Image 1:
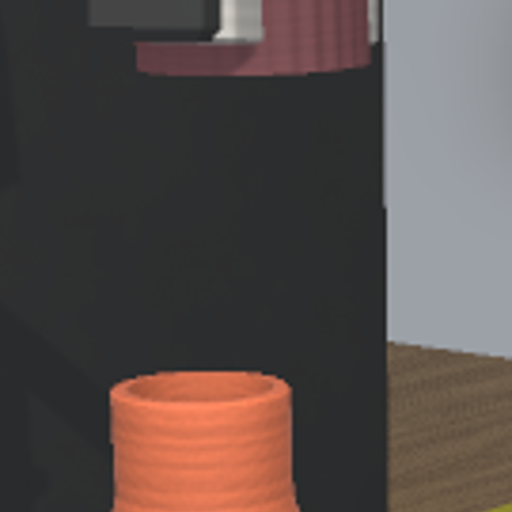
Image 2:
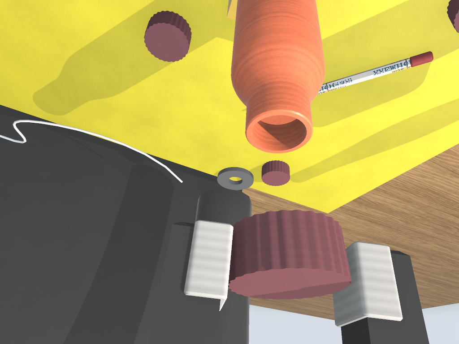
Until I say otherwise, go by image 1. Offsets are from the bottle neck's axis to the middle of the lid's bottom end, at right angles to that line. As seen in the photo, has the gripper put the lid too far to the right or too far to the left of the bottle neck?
It has put it too far to the right.

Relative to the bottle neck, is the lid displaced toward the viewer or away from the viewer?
Toward the viewer

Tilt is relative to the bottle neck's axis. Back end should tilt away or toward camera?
away

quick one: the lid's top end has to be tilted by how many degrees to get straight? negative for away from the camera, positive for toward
-3°

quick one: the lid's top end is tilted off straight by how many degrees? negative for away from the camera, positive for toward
+3°
